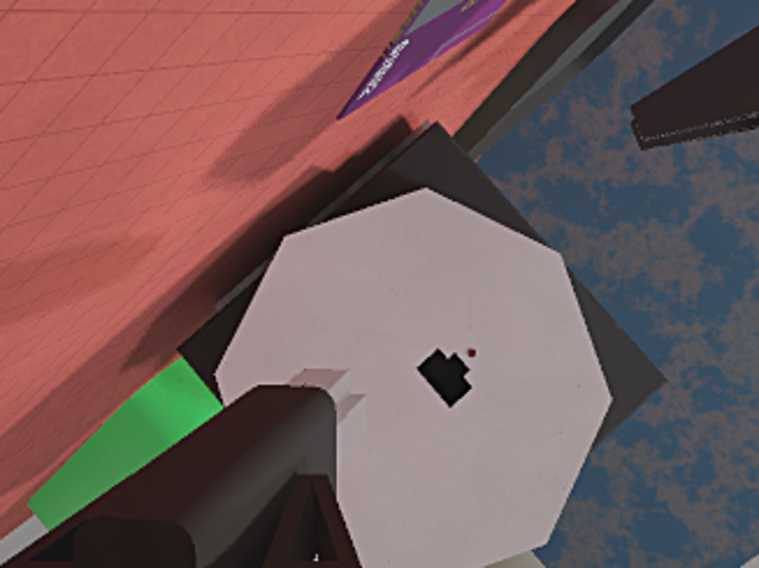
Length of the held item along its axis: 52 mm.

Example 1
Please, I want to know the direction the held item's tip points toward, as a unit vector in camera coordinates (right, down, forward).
[0.16, 0.02, 0.99]
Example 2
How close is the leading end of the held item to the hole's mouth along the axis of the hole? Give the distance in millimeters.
Hard to tell from nearly end-on: about 70 to 92 mm. A side view would help.
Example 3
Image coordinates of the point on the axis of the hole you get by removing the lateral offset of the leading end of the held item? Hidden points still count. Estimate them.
(423, 485)
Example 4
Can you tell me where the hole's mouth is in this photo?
(444, 377)
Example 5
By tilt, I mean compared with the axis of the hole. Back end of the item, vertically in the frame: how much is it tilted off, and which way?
6°, down
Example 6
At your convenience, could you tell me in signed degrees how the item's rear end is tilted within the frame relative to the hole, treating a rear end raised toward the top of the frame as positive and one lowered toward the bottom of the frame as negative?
-6°
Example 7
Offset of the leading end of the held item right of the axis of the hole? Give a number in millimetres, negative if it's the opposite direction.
-13.3
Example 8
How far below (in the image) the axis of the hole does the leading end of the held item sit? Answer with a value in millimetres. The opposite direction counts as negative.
-10.1
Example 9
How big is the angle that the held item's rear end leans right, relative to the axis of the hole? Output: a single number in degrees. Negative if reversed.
-8
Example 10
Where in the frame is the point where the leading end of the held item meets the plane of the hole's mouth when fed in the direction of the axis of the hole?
(387, 333)
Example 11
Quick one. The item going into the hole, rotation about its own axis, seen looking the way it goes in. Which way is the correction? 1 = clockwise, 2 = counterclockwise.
2
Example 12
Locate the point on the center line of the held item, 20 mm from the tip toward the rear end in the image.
(275, 462)
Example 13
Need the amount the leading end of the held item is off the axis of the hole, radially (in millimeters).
16.7
